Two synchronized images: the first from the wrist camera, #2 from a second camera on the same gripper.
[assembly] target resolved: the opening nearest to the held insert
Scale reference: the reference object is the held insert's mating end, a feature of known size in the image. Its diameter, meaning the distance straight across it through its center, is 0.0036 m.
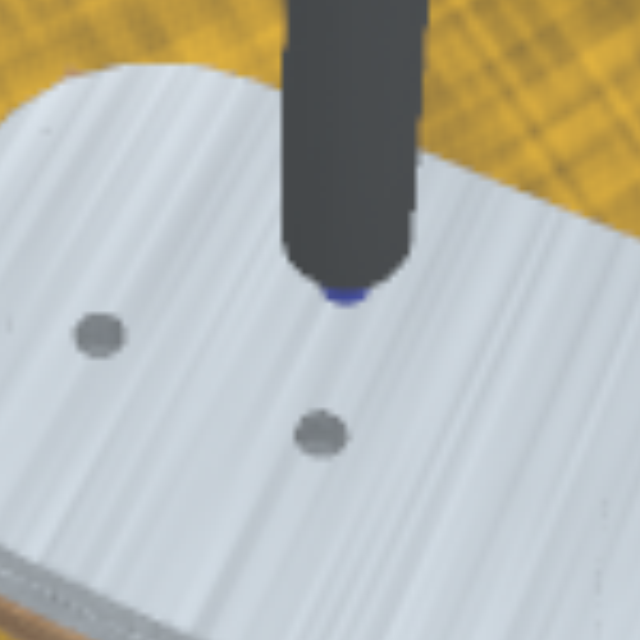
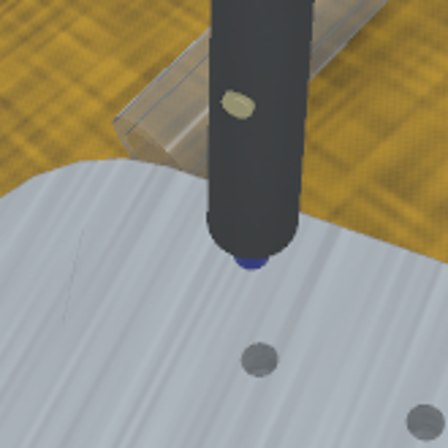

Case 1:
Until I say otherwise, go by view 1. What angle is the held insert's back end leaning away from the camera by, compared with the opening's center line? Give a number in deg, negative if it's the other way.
2
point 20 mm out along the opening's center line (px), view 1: (340, 321)
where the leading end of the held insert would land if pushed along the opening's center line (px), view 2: (259, 369)
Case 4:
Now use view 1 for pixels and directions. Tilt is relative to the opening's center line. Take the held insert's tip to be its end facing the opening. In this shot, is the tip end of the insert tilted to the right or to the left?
It's tilted to the right.
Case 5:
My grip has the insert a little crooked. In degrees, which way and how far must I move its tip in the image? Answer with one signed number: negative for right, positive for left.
4°
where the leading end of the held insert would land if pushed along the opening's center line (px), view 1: (321, 421)
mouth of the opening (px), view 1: (321, 434)
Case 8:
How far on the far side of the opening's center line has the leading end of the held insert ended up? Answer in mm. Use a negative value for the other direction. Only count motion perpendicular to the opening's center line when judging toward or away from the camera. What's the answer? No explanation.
1.2
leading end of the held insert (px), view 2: (251, 254)
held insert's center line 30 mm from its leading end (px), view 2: (259, 75)
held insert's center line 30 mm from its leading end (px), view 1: (355, 30)
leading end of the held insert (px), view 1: (345, 284)
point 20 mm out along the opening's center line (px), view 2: (253, 263)
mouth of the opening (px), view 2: (259, 359)
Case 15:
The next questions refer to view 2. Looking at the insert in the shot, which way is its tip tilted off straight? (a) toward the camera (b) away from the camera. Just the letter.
b
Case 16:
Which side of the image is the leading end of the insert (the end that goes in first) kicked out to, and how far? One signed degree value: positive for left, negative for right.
3°
